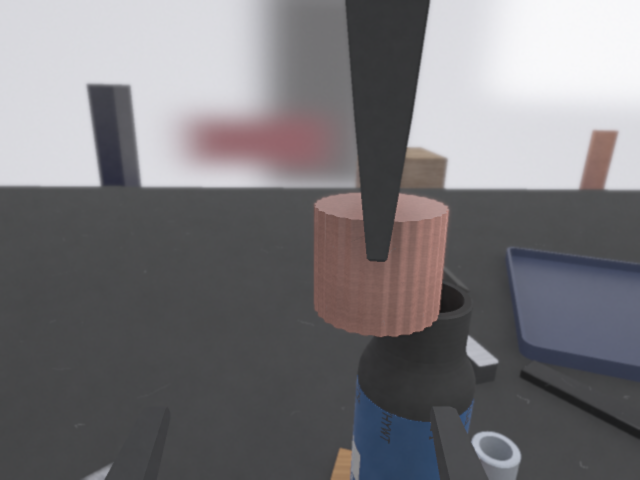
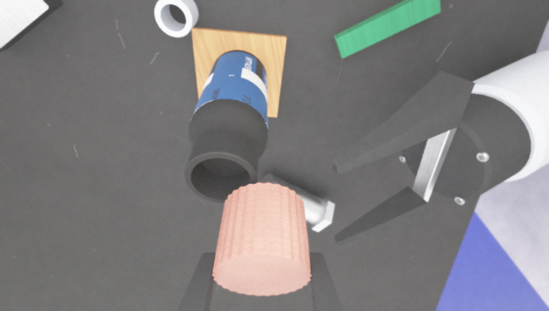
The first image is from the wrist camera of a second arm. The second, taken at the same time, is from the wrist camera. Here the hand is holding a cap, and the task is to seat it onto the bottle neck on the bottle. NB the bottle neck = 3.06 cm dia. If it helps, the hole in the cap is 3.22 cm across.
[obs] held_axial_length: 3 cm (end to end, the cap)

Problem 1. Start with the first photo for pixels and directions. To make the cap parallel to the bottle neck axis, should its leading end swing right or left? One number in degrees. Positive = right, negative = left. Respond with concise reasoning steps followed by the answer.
Leading end at (375, 305)
10 mm back along its center line: (376, 273)
If it were straight, that would be at (377, 274)
The difference has a component of 1.1 px left
At about 3.52 px/mm, that's 1.1 / 3.52 = 0.3 mm
Its tail end leans asin(0.3 / 10) = 2° that way, so its leading end points right
=> -2

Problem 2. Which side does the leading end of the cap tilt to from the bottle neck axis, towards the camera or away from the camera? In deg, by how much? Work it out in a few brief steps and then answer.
If it were straight, the cap would be seen about 63° from end-on
It's seen about 64° from end-on
Its tail end leans 64 - 63 = 1° away from the camera, so its leading end points towards the camera
=> towards, 1°

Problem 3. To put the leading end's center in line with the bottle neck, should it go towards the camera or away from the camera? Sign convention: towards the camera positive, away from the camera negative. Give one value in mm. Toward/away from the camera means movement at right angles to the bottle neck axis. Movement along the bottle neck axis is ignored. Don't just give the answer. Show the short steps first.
The first photo: leading end at (375, 305), bottle neck at (424, 294)
The second photo: leading end at (264, 209), bottle neck at (221, 180)
Let g be the gap along the axis, d the offset away from the first photo's camera, and s the offset to the right in the first photo
s ≈ -14.6 mm
In the first photo it looks -5.2 mm out along the axis: 0.9 g + 0.43 d + 0.02 s = -5.2
In the second photo it looks 21.2 mm across the axis (right is positive): -0.98 d - 0.2 s = 21.2
Solving: g = 3.5 mm, d = -18.7 mm
=> -18.7

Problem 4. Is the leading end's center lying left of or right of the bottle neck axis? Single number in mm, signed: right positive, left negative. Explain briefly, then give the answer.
Leading end at (375, 305), bottle neck at (424, 294)
Gap along the axis ≈ 3.4 mm
Pushed straight on, it lands at (374, 315)
Its miss has a component of 47.8 px left
Scale that way ≈ 3.26 px/mm
Offset = 47.8 / 3.26 = 14.7 mm
=> -14.7

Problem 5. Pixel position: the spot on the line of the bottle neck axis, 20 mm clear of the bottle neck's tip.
(431, 237)

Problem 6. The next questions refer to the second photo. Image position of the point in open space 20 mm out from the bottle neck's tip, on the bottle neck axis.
(214, 220)

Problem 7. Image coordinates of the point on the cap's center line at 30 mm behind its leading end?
(262, 277)

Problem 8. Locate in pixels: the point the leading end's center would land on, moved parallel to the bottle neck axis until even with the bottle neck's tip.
(264, 203)
